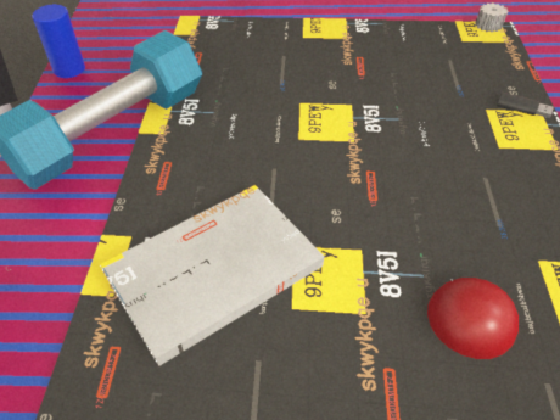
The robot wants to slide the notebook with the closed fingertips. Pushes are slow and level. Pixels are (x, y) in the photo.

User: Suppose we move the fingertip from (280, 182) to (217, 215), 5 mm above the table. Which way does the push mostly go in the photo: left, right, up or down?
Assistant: left

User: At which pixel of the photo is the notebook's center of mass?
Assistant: (212, 265)

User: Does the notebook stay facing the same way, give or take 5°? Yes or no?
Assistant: No
